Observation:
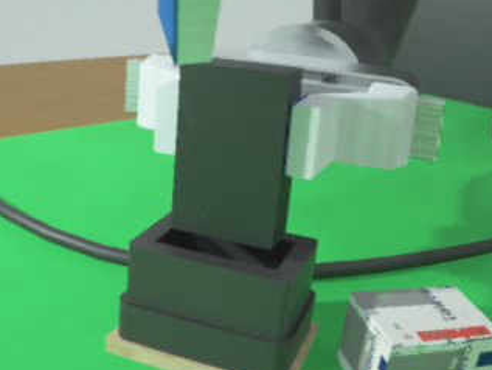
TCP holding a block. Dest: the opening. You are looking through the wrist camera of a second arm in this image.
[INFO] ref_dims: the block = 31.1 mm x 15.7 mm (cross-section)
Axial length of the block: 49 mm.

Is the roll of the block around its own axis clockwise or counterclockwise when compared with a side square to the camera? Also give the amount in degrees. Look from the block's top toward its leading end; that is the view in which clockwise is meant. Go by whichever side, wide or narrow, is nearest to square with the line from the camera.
17.4 degrees clockwise
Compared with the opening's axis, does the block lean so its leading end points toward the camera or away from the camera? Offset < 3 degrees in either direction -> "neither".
neither
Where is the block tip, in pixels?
(228, 229)
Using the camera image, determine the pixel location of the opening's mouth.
(226, 242)
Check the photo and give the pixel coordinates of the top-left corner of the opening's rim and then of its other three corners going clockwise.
(153, 241), (183, 218), (296, 242), (277, 270)
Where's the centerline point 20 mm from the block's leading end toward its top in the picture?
(234, 164)
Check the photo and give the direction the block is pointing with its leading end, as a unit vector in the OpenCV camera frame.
[-0.03, 0.96, 0.26]
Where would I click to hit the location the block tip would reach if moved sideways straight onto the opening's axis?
(227, 231)
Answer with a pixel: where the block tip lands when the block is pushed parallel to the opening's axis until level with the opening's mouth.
(227, 240)
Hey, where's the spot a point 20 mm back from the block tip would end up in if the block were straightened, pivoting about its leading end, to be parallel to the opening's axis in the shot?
(235, 164)
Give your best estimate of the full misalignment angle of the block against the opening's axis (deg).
0.2
